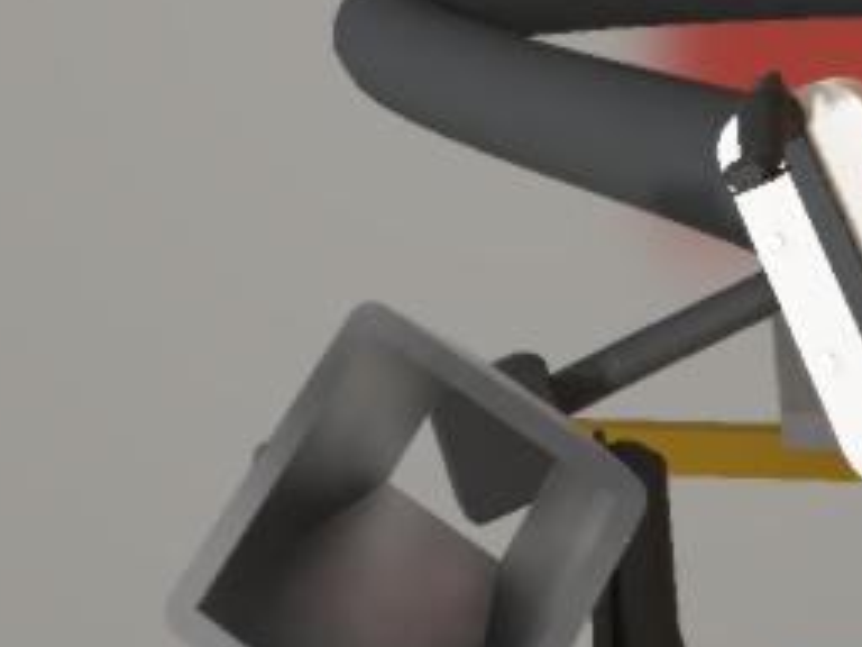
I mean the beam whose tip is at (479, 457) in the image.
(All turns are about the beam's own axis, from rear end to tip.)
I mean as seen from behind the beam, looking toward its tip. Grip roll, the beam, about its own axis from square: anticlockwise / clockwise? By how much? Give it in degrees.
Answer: 31 degrees clockwise
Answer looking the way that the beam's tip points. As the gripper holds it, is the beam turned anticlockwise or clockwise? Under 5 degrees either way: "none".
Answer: clockwise
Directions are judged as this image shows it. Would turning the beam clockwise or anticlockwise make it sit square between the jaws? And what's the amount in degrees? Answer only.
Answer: 31 degrees anticlockwise
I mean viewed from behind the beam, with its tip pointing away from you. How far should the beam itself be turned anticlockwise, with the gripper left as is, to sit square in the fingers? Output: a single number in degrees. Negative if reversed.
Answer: 31
